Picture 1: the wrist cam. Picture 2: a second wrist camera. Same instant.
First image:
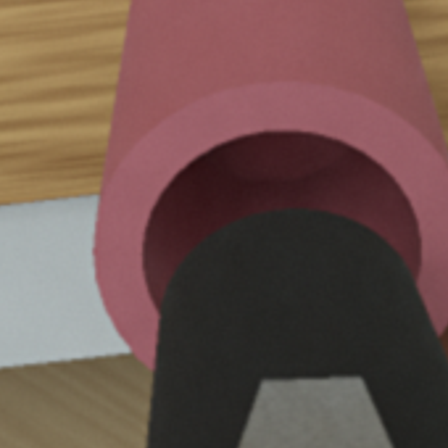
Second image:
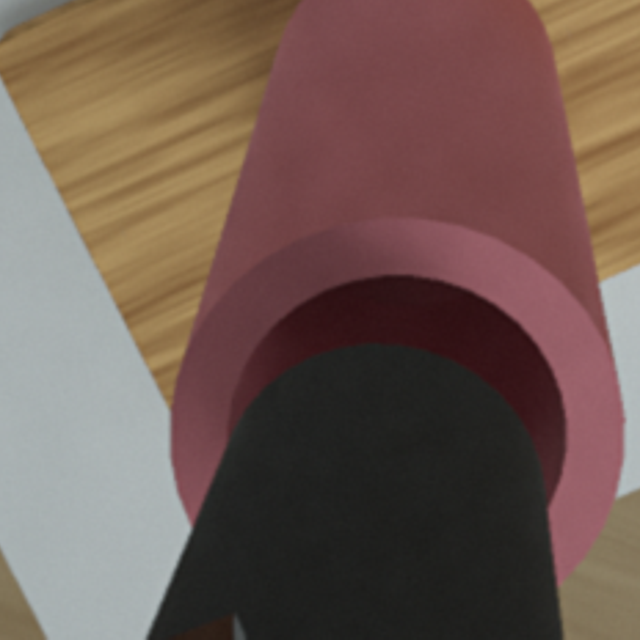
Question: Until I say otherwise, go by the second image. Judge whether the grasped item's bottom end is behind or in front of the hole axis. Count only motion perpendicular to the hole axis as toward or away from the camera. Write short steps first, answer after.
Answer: The second image: tip at (381,500), hole at (397,436)
The first image: tip at (290,325), hole at (282,259)
Let g be the gap along the axis, d the offset away from the second image's camera, and s the offset to the right in the second image
s ≈ -1.0 mm
In the second image it looks 4.2 mm out along the axis: 0.53 g + 0.85 d + 0.01 s = 4.2
In the first image it looks 6.1 mm out along the axis: 0.48 g - 0.79 d - 0.37 s = 6.1
Solving: g = 9.9 mm, d = -1.2 mm
Answer: in front
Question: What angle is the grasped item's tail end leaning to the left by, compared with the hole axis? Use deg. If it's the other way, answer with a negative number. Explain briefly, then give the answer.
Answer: Tip at (381,500)
10 mm back along its center line: (368,594)
If it were straight, that would be at (375,595)
The difference has a component of 6.9 px to the left
At about 14.89 px/mm, that's 6.9 / 14.89 = 0.5 mm
Its tail end leans asin(0.5 / 10) = 3° that way, so its tip points to the right
Answer: 3
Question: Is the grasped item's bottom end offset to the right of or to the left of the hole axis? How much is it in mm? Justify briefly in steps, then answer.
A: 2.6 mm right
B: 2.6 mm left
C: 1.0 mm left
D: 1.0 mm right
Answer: Tip at (381,500), hole at (397,436)
Gap along the axis ≈ 9.8 mm
Pushed straight in, it lands at (386,421)
Its miss has a component of 12.0 px to the left
Scale that way ≈ 12.5 px/mm
Offset = 12.0 / 12.5 = 1.0 mm
Answer: C
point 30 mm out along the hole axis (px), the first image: (294,440)
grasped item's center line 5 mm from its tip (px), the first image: (295,355)
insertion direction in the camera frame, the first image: [-0.04, -0.54, 0.84]
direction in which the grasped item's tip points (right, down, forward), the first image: [-0.08, -0.56, 0.83]
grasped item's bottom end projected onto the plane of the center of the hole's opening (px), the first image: (286,272)
